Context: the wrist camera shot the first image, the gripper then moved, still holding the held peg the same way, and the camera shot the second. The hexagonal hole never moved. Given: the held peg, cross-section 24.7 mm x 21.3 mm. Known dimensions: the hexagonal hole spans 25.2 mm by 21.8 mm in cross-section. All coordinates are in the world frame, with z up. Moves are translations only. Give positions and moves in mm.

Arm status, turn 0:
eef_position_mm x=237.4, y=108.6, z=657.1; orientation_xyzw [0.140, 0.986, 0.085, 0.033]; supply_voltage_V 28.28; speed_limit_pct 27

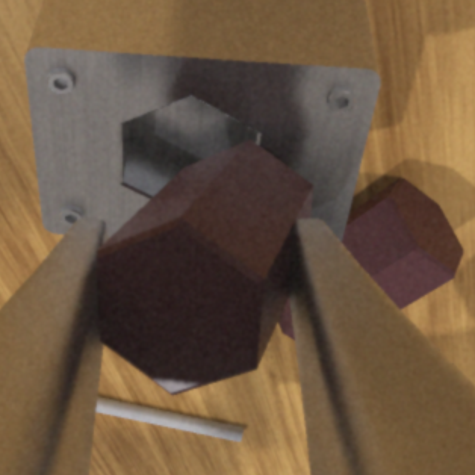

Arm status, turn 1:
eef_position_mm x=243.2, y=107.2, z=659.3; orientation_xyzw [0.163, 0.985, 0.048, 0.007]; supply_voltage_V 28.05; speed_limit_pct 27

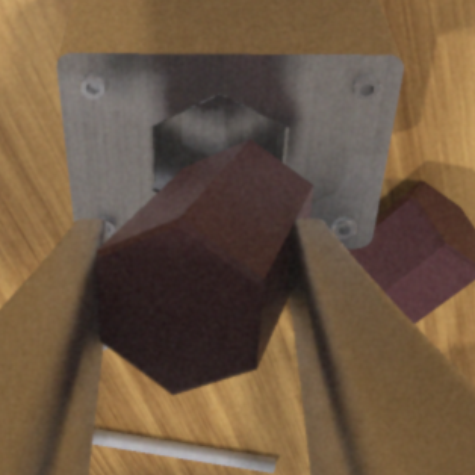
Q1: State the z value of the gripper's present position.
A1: 659.3 mm
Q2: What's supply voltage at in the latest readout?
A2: 28.05 V
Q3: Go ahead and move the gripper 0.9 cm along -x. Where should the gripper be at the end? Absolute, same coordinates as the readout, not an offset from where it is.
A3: x=234.2, y=107.2, z=659.3
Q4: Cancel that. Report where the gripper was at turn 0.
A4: x=237.4, y=108.6, z=657.1
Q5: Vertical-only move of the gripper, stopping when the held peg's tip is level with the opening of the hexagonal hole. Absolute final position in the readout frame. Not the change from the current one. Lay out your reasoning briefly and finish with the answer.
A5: Now at x=243.2, y=107.2, z=659.3
Move by x=0.0, y=0.0, z=-8.2
x: 243.2 + 0.0 = 243.2
y: 107.2 + 0.0 = 107.2
z: 659.3 - 8.2 = 651.1
Answer: x=243.2, y=107.2, z=651.1
